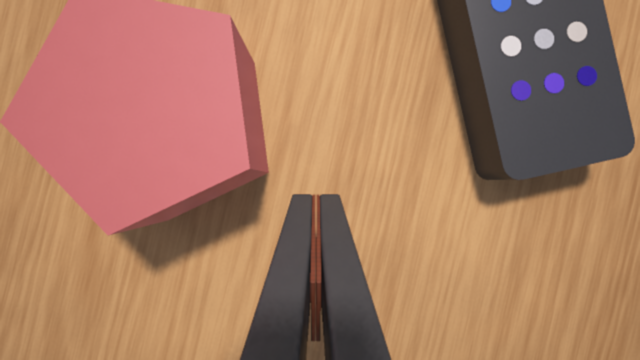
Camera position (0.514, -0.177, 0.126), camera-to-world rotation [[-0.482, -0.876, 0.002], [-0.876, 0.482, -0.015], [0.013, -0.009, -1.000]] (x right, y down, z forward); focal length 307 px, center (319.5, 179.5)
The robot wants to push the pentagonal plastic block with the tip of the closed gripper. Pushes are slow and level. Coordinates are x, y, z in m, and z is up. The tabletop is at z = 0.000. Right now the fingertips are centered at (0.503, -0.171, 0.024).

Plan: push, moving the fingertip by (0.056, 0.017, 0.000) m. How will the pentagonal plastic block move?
It slides, and turns counterclockwise by about 25° (seen from above).

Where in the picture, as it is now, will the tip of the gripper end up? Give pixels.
(189, 97)
